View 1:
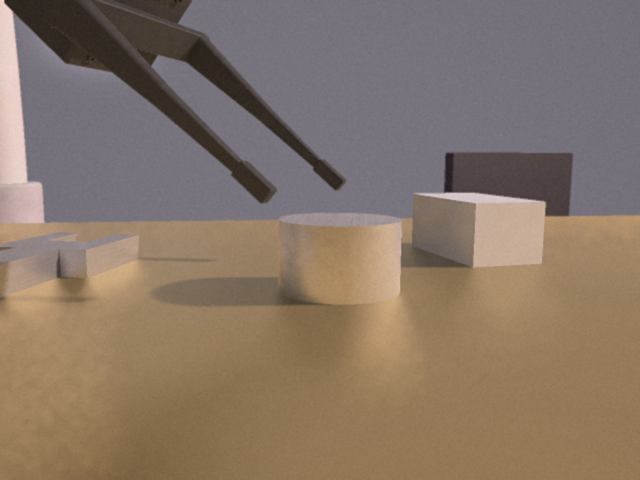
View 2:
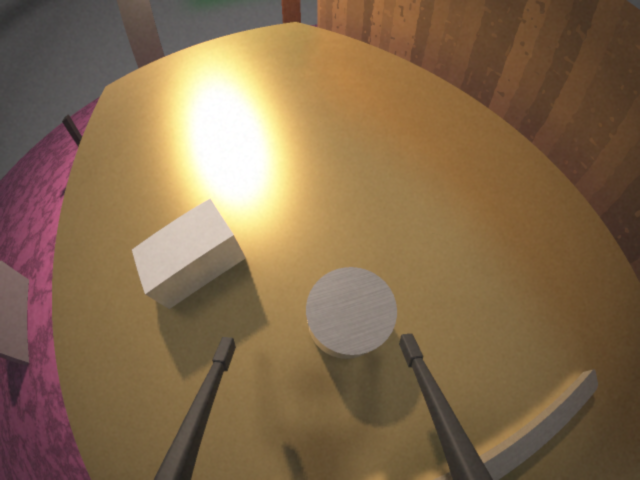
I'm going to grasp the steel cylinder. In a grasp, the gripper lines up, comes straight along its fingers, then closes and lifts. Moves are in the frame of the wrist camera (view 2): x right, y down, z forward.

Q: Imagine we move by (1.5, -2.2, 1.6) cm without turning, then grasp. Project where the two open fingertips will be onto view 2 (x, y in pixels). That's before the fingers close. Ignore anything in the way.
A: (268, 293) and (418, 288)

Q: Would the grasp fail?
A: Yes.
